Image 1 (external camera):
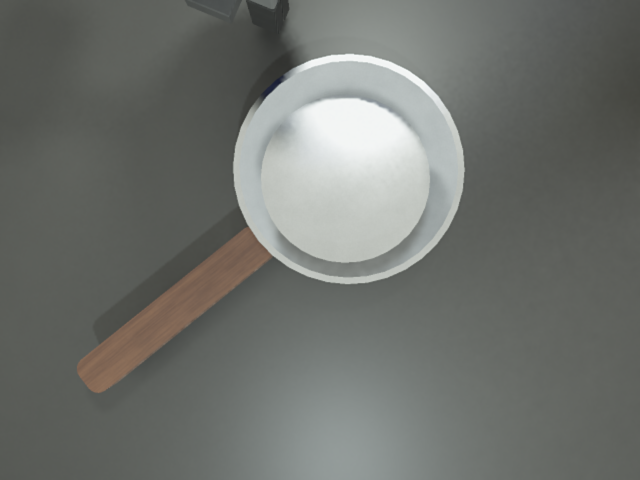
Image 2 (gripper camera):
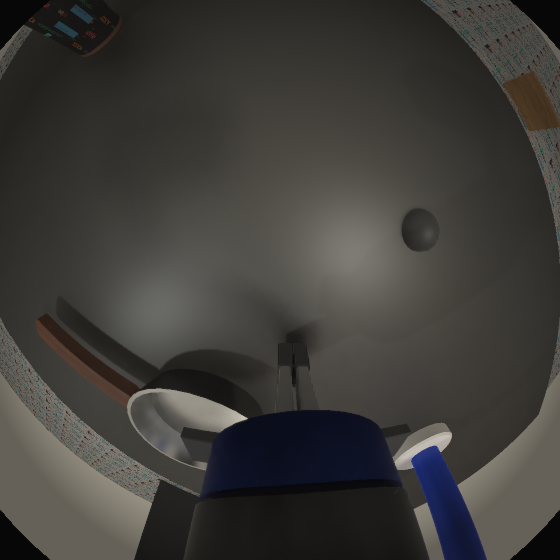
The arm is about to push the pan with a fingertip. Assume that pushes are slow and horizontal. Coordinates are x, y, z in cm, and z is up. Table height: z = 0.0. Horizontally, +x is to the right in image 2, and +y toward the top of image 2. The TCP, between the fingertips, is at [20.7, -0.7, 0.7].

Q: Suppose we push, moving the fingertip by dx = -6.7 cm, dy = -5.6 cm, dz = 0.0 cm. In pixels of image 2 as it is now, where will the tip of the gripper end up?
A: [209, 402]

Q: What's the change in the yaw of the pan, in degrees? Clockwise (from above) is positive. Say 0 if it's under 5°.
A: 0
